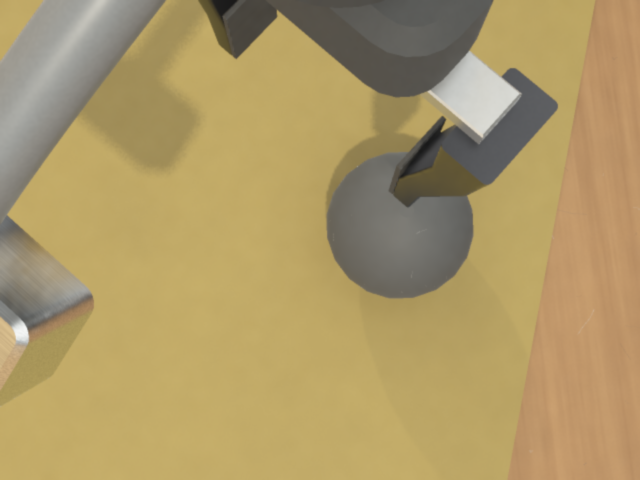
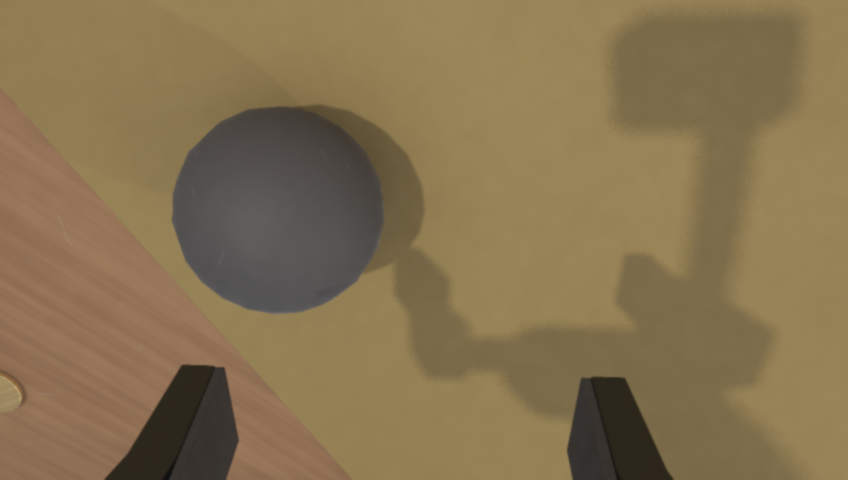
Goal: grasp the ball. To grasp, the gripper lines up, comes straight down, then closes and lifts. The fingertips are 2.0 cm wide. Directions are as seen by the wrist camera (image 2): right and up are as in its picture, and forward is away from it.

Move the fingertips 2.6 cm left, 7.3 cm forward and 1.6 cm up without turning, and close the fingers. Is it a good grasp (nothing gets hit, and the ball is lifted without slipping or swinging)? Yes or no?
No

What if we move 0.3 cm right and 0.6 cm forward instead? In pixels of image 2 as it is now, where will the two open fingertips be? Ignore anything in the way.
(256, 396) and (581, 406)
